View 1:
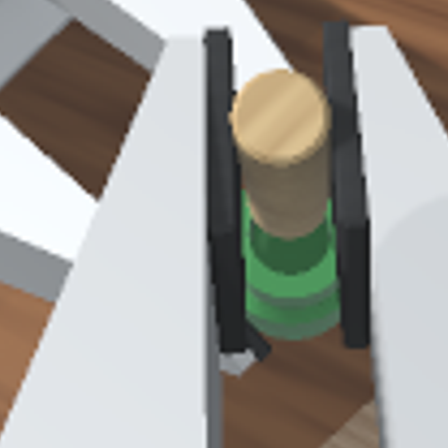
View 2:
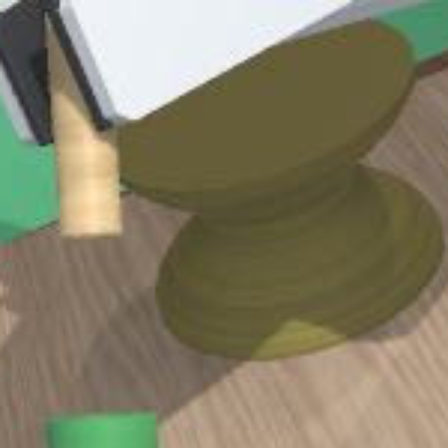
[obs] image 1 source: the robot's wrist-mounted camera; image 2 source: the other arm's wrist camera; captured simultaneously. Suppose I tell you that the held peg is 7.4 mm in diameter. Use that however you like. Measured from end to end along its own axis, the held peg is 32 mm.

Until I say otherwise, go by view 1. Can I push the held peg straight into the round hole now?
Not yet. Move the held peg 0.6 mm toward the top of the picture. Then push it straight in.
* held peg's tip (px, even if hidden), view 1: [288, 199]
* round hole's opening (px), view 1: [290, 233]
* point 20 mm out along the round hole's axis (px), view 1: [287, 195]
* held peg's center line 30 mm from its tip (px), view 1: [281, 123]
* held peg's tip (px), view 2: [91, 239]
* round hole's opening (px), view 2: [100, 416]
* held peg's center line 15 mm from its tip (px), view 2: [82, 110]
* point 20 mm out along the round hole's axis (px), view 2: [88, 246]
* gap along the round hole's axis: 20.9 mm
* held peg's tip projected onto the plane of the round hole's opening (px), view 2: [103, 415]
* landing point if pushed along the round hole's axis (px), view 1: [290, 238]
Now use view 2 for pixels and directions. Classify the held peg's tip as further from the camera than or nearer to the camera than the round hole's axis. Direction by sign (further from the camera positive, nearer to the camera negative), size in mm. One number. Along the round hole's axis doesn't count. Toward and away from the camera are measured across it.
0.4
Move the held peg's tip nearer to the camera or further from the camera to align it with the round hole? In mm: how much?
nearer, 0.4 mm
